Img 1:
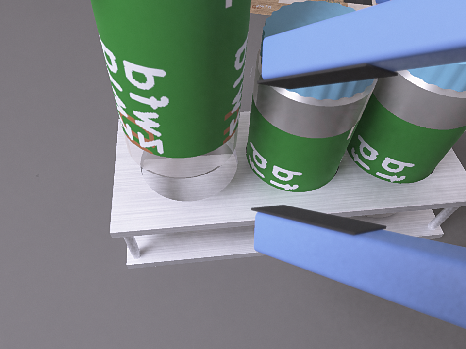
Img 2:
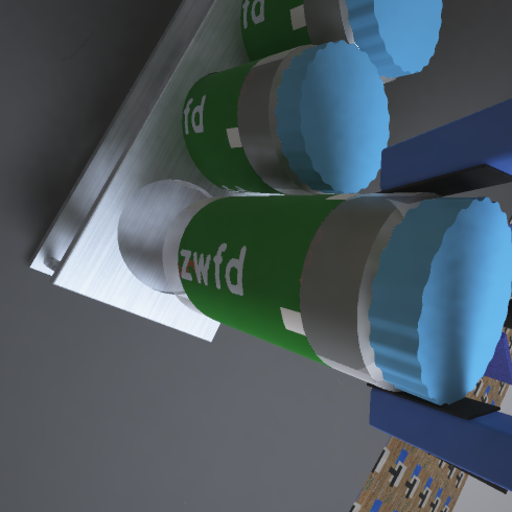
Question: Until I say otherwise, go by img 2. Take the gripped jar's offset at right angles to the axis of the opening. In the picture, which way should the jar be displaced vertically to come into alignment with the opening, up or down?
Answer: Up
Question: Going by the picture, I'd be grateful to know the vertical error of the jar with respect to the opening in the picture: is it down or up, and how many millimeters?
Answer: Down, 4.0 mm
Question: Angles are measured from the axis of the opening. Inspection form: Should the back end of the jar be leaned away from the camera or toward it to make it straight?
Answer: The back end should be leaned 2° away from the camera.
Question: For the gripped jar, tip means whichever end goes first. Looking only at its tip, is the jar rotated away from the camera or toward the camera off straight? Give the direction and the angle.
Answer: Away from the camera, 2°
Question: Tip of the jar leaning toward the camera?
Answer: No
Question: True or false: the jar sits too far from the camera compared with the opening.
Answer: True
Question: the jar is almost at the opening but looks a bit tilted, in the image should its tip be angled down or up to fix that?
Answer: its tip should be angled up.
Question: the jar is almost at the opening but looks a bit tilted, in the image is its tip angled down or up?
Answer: its tip is angled down.
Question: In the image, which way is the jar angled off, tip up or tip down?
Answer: Tip down
